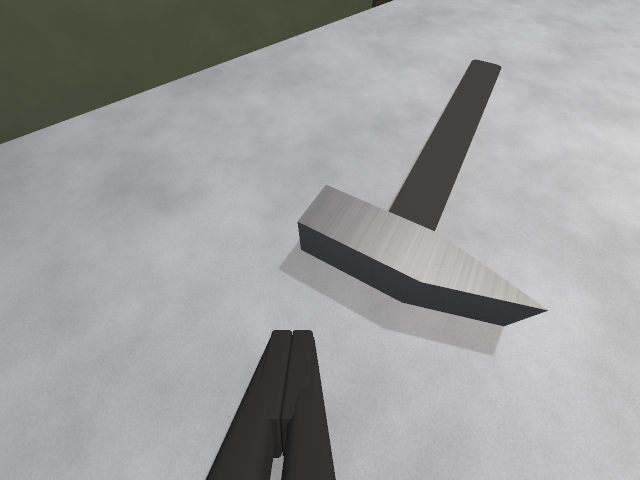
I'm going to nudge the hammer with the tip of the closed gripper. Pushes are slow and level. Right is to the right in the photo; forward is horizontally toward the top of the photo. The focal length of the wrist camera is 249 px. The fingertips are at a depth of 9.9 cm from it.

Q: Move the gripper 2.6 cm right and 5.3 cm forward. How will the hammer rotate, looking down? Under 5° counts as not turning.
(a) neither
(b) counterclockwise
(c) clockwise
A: c
